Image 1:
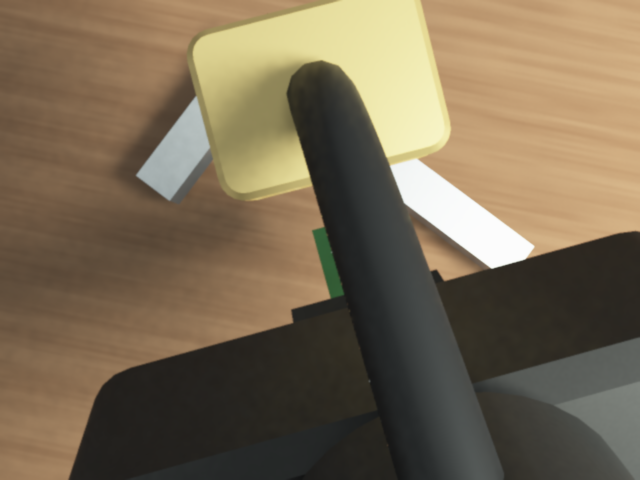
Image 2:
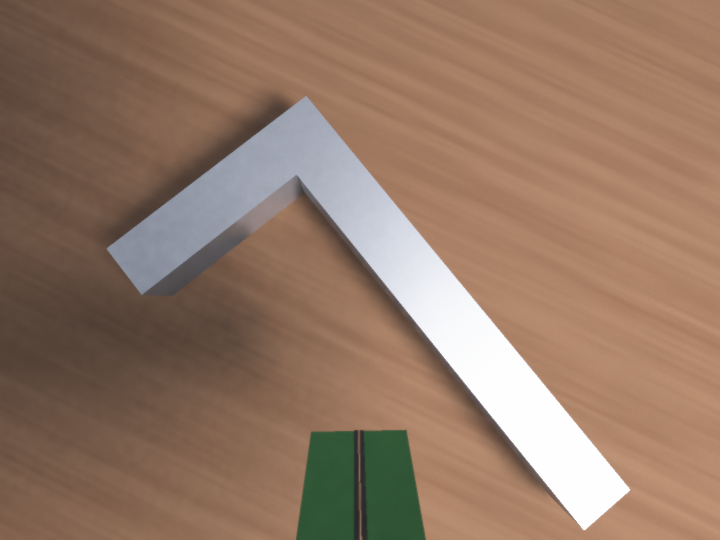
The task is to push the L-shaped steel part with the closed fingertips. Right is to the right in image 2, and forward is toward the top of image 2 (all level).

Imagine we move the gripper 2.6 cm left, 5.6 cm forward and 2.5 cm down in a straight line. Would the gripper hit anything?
No.
